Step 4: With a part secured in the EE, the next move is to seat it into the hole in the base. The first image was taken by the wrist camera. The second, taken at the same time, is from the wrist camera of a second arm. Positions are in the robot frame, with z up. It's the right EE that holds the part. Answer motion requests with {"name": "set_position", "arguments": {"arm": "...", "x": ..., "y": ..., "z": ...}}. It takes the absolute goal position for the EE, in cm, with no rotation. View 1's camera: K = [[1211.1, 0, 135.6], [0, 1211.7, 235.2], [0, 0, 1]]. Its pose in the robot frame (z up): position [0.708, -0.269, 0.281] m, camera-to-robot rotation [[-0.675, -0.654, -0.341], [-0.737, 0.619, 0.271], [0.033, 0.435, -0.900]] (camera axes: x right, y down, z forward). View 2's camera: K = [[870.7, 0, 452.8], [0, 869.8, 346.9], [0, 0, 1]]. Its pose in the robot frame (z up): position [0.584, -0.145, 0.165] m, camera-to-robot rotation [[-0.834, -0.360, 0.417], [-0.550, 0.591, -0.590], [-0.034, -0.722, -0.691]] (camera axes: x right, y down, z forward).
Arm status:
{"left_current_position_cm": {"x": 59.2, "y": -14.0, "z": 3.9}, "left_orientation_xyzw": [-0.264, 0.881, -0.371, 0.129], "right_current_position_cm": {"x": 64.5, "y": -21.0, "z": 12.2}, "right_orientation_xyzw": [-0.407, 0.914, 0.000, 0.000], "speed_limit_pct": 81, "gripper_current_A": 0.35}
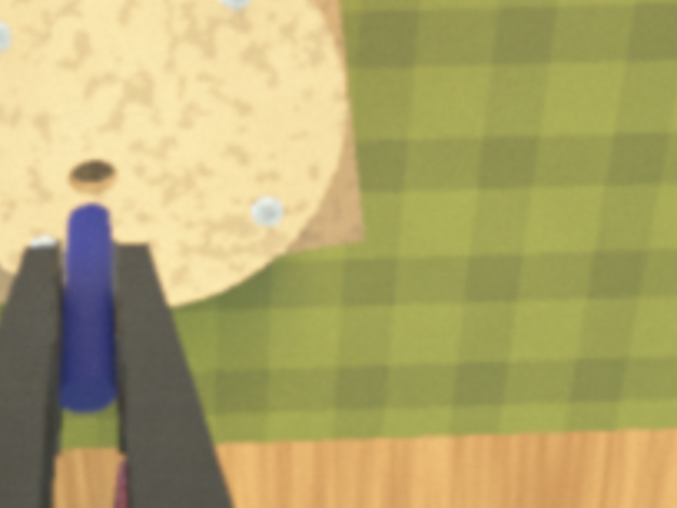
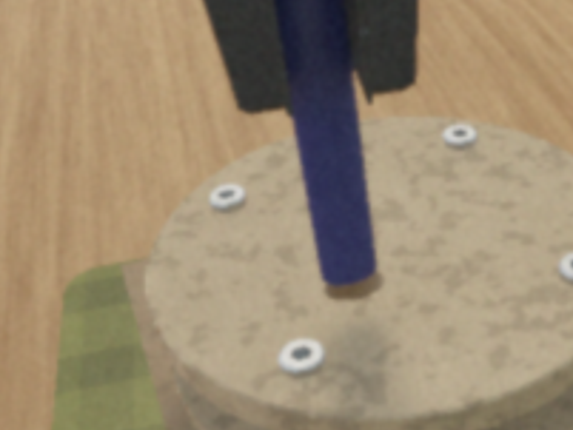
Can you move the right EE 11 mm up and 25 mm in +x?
{"name": "set_position", "arguments": {"arm": "right", "x": 67.0, "y": -21.0, "z": 13.3}}
